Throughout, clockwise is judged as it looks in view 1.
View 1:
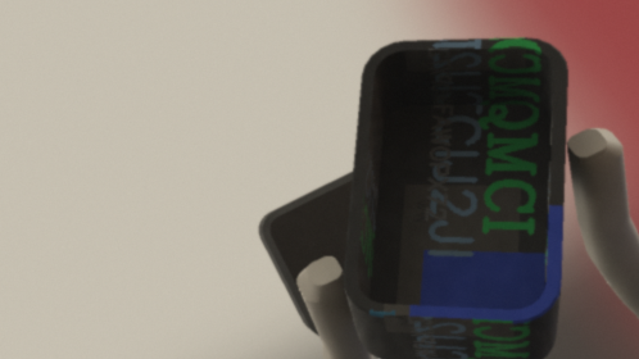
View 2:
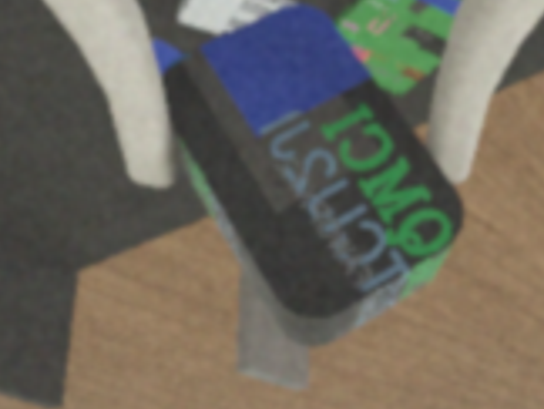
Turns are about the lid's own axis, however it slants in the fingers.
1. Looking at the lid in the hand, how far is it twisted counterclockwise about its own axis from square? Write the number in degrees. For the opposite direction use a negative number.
-31
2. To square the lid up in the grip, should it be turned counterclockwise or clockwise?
Counterclockwise
